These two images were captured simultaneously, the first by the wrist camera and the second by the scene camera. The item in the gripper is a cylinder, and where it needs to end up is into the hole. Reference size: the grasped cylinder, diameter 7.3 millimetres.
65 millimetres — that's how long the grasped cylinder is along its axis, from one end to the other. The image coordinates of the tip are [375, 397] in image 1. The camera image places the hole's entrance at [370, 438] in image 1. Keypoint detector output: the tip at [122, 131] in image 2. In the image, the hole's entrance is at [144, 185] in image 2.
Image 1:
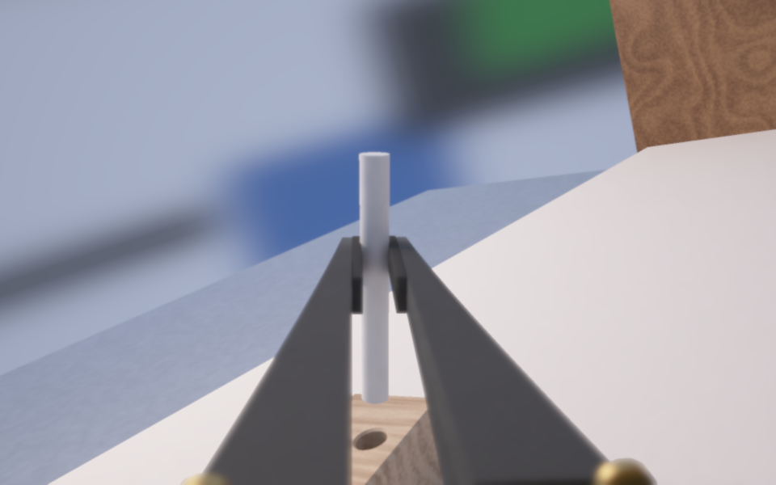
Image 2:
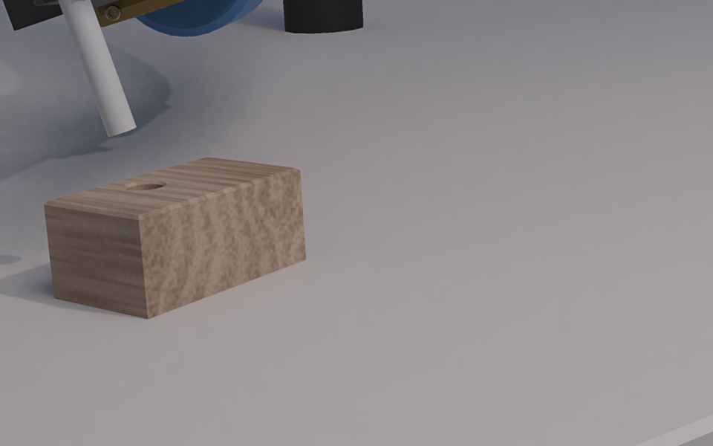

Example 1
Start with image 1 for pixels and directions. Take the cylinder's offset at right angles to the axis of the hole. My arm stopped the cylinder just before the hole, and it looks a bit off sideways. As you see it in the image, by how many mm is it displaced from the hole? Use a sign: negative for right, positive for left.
-5 mm
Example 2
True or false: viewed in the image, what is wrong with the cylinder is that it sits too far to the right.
True
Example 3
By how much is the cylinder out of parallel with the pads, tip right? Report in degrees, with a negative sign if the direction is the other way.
0.0
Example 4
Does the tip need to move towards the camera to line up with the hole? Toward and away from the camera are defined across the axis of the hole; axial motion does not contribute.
no
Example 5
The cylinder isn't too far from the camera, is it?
No, it isn't.
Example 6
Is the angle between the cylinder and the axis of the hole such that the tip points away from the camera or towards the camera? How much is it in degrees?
4.9° away
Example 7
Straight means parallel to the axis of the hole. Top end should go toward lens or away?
away
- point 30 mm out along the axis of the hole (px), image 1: [340, 341]
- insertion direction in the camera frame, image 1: [0.27, 0.94, 0.21]
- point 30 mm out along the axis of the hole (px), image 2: [133, 64]
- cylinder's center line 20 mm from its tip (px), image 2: [94, 54]
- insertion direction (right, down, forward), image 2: [0.05, 0.97, 0.25]
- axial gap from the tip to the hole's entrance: 13 mm
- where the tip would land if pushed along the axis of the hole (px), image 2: [127, 183]
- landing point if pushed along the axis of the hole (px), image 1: [388, 439]
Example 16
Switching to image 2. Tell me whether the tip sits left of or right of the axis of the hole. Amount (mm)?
4 mm left
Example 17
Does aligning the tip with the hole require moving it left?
no
